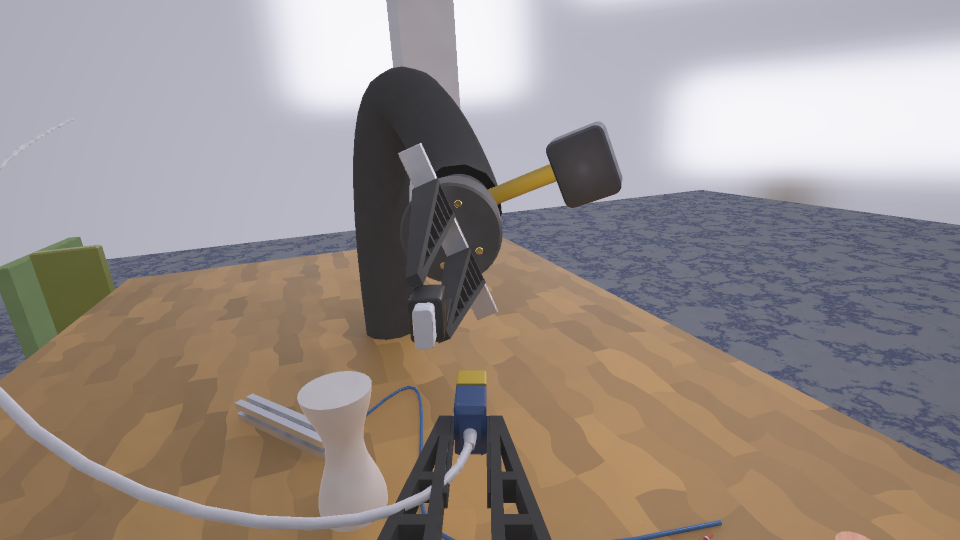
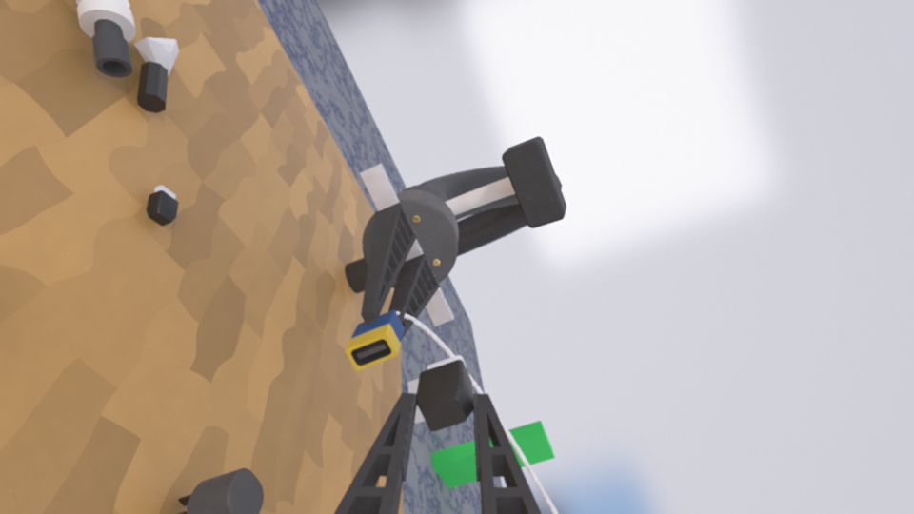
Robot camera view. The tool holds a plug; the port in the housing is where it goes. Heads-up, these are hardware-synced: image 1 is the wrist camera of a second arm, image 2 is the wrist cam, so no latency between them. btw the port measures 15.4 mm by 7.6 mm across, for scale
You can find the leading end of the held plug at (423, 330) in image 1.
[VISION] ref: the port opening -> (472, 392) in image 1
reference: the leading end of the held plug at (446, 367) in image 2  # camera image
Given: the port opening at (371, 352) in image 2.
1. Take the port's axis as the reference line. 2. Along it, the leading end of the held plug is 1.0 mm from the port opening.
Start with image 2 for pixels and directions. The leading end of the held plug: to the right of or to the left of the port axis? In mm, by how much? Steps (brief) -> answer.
Tip at (446, 367), port at (371, 352)
Gap along the axis ≈ 1.0 mm
Pushed straight in, it lands at (446, 366)
Its miss has a component of 76.6 px to the right
Scale that way ≈ 2.56 px/mm
Offset = 76.6 / 2.56 = 29.9 mm
So: right, 29.9 mm
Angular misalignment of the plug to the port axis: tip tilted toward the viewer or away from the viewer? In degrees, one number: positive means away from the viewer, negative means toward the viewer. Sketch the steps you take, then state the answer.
If it were straight, the plug would be seen about 32° from end-on
It's seen about 32° from end-on
Its rear end leans 32 - 32 = 0°
So: 0
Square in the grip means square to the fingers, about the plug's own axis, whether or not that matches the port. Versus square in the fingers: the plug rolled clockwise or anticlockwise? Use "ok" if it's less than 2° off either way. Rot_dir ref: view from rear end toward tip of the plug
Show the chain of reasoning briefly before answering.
Across its tip, its midline runs from (429, 373) to (464, 361)
Square in the fingers, that would run from (427, 367) to (465, 367)
So it's rolled about 21° anticlockwise
So: anticlockwise
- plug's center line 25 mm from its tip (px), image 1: (431, 304)
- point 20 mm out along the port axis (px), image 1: (473, 365)
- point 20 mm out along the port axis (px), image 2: (360, 381)
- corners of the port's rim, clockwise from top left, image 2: (349, 351), (384, 337), (393, 353), (358, 367)
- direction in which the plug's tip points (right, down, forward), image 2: [0.00, -0.31, 0.95]
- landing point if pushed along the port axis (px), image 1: (422, 331)
